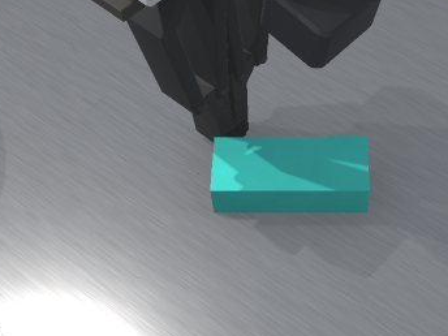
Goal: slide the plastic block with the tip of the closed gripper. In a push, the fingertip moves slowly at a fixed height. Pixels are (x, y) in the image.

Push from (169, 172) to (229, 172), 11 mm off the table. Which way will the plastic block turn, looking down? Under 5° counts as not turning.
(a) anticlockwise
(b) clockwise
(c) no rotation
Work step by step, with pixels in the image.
In the image, it goes mostly right.
The center of mass is at (290, 174).
The push's line passes through the center of mass.
Pushing right, through the center of mass, slides it with almost no turn.
Answer: c
